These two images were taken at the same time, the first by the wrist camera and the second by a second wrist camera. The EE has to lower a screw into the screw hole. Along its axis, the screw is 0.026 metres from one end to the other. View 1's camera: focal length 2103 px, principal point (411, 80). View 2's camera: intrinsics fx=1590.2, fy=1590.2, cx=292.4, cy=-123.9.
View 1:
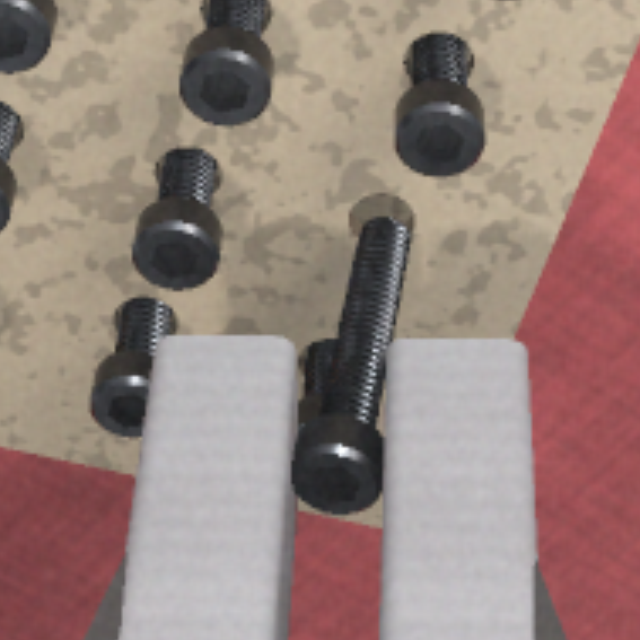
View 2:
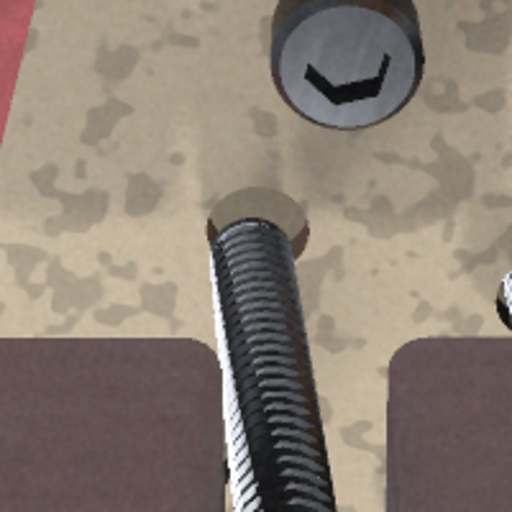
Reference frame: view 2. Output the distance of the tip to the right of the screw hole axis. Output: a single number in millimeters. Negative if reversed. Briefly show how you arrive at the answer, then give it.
Tip at (250, 250), screw hole at (257, 231)
Gap along the axis ≈ 1.8 mm
Pushed straight in, it lands at (251, 229)
Its miss has a component of 6.4 px left
Scale that way ≈ 20.4 px/mm
Offset = 6.4 / 20.4 = 0.3 mm
So: -0.3
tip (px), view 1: (385, 235)
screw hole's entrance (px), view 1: (381, 220)
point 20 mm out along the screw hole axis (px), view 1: (376, 402)
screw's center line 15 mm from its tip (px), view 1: (358, 370)
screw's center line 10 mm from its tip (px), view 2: (268, 386)
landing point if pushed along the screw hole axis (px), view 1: (385, 221)
